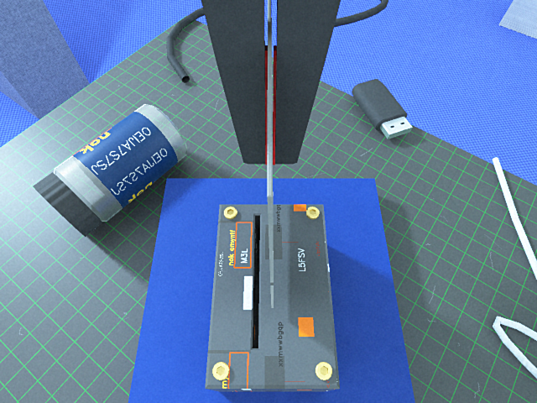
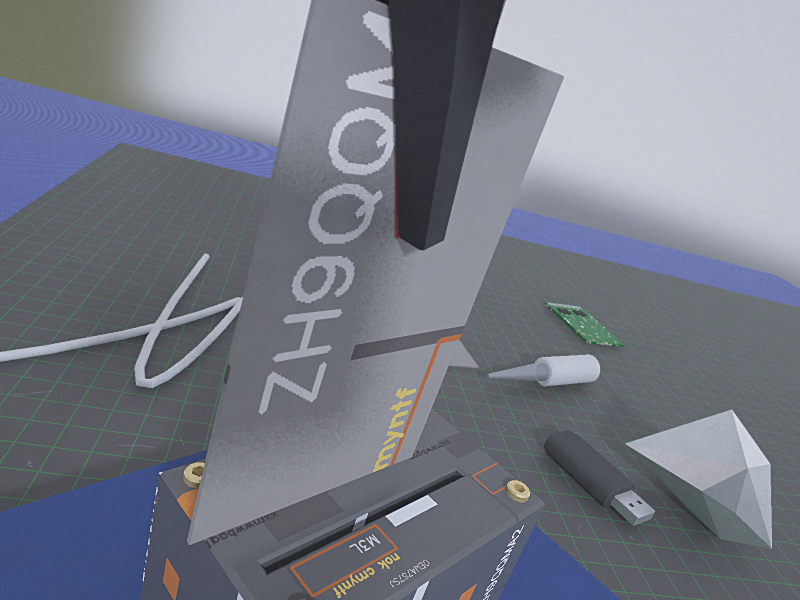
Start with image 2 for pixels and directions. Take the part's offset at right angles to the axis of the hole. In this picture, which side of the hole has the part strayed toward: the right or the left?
It has strayed toward the left.

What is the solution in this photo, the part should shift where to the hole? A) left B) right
B

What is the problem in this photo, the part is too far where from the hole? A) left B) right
A

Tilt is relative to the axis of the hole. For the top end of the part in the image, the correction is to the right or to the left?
left

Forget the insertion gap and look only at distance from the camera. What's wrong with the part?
Too close to the camera.

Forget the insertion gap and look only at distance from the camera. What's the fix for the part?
Move it away from the camera.
